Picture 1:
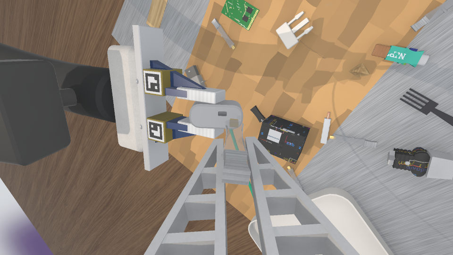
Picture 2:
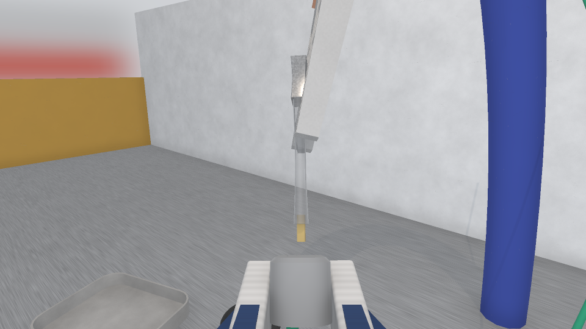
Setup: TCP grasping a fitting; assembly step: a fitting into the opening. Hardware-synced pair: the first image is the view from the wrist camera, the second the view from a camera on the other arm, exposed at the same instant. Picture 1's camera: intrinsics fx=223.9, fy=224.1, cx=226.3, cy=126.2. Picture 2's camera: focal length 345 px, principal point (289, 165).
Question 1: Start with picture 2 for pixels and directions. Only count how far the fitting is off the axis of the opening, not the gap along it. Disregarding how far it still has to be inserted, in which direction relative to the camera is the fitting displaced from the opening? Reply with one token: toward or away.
away
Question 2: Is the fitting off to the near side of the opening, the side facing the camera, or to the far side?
far
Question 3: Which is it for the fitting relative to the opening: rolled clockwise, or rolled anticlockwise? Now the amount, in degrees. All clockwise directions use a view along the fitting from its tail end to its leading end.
Can't tell exactly from this view: probably between 24.0 degrees clockwise and 5.0 degrees anticlockwise. I'd look again from closer, or from another side.
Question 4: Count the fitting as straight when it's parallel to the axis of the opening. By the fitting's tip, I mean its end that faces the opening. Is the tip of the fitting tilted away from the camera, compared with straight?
Yes
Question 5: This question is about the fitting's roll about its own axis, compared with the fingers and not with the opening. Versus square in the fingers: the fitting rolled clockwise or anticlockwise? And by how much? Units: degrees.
Unclear from this view: somewhere between 18.0 degrees clockwise and 12.0 degrees anticlockwise. I'd look again from closer, or from another side.
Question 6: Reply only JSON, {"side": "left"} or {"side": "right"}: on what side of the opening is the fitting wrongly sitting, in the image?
{"side": "right"}
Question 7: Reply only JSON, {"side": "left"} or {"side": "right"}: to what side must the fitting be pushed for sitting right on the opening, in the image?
{"side": "left"}
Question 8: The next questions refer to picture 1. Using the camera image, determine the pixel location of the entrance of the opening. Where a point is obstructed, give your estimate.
(222, 113)
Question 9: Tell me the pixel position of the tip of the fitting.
(233, 120)
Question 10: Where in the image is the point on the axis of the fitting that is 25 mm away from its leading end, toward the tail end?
(234, 135)
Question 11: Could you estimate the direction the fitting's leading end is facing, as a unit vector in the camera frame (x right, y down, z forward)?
[0.02, -0.32, 0.95]
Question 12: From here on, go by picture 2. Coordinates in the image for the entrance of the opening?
(291, 255)
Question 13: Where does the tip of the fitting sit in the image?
(301, 241)
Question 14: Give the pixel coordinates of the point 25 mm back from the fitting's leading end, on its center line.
(300, 167)
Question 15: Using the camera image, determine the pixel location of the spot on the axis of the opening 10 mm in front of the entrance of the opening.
(291, 222)
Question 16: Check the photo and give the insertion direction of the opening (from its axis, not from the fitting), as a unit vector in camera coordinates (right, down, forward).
[0.01, 0.97, -0.23]
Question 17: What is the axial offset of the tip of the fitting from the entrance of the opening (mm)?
4.3 mm
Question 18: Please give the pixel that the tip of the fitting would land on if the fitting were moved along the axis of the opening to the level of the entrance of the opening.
(301, 255)
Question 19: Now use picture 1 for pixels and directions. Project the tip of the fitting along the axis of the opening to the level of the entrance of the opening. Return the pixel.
(233, 118)
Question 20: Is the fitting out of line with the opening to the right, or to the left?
right
